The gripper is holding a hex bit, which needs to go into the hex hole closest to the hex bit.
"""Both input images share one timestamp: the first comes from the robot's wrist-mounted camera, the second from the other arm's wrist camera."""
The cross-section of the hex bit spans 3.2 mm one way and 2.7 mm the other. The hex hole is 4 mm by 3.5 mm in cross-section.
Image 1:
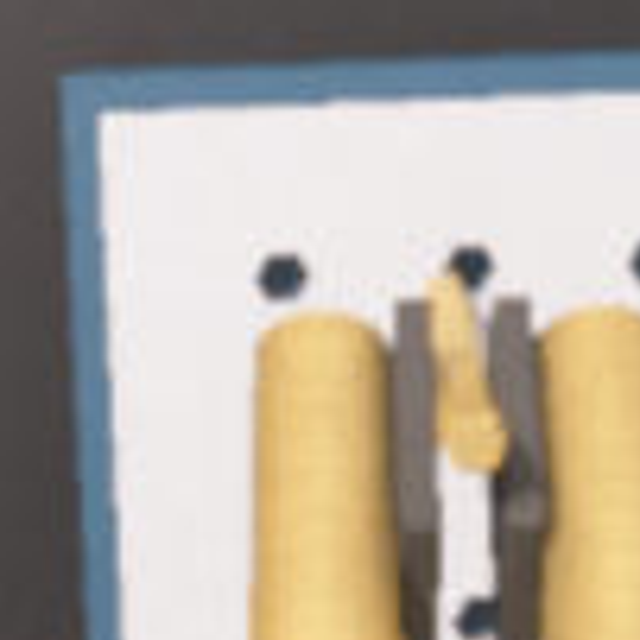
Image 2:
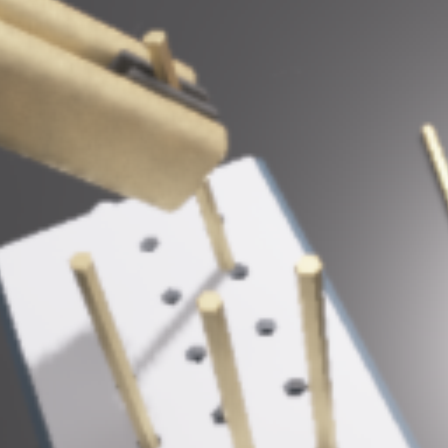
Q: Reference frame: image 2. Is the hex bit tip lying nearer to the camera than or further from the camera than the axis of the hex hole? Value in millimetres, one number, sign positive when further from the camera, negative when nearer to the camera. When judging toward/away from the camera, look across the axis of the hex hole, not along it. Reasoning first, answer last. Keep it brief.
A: Tip at (226, 265), hex hole at (238, 271)
Gap along the axis ≈ 0.3 mm
Pushed straight in, it lands at (226, 266)
Its miss has a component of 7.4 px further from the camera
Scale that way ≈ 4.79 px/mm
Offset = 7.4 / 4.79 = 1.5 mm
Answer: 1.5
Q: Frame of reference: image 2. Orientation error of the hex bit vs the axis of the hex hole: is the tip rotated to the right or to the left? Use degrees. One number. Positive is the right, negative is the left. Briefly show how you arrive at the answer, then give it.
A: Tip at (226, 265)
30 mm back along its center line: (183, 129)
If it were straight, that would be at (200, 133)
The difference has a component of 16.6 px to the left
At about 7.1 px/mm, that's 16.6 / 7.1 = 2.3 mm
Its tail end leans asin(2.3 / 30) = 4° that way, so its tip points to the right
Answer: 4
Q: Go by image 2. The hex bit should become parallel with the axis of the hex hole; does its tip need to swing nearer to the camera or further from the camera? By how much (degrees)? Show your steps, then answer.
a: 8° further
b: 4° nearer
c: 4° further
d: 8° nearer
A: If it were straight, the hex bit would be seen about 39° from end-on
It's seen about 43° from end-on
Its tail end leans 43 - 39 = 4° further from the camera, so its tip points nearer to the camera
Answer: c
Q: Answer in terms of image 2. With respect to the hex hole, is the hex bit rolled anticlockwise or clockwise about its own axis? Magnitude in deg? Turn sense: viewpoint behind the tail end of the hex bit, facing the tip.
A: Unclear from this view: somewhere between 17° clockwise and 14° anticlockwise. I'd look again from closer, or from another side.
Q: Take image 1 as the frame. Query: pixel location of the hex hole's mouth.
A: (470, 271)
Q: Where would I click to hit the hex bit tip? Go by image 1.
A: (443, 294)
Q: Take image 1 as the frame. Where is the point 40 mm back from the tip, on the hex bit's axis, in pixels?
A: (468, 417)
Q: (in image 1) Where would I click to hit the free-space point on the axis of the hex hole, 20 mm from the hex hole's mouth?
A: (510, 298)
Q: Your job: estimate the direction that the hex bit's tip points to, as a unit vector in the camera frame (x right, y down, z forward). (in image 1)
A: [0.02, -0.20, 0.98]
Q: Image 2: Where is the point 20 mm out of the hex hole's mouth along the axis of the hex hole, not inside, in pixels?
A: (223, 188)
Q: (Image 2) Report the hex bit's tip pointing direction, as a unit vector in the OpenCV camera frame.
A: [0.14, 0.53, 0.84]
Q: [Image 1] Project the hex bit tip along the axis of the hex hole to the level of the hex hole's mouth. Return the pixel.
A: (442, 294)
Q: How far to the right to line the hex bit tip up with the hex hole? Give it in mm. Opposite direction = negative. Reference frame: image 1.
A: 1.8
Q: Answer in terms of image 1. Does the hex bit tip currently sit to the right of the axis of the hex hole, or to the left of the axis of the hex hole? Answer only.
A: Left
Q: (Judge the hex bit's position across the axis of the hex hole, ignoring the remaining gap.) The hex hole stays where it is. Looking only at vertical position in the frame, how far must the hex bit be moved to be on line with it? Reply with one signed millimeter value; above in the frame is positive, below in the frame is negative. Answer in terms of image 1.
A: +1.5 mm
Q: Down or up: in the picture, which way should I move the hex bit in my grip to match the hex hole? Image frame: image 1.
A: up
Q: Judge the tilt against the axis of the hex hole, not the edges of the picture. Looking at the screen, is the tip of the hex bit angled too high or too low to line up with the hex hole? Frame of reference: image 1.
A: Too high
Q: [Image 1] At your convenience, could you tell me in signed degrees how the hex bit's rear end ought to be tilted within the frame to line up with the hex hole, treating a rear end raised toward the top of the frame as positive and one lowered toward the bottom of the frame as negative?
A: +4°
